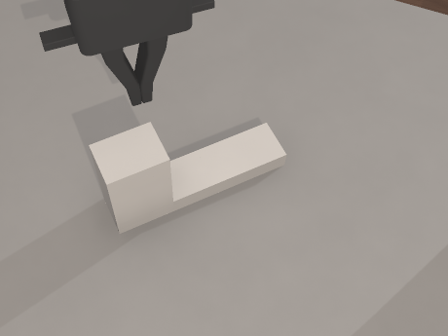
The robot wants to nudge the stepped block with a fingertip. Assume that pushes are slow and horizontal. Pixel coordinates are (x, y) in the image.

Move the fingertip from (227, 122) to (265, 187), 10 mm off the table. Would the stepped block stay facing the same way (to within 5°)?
No
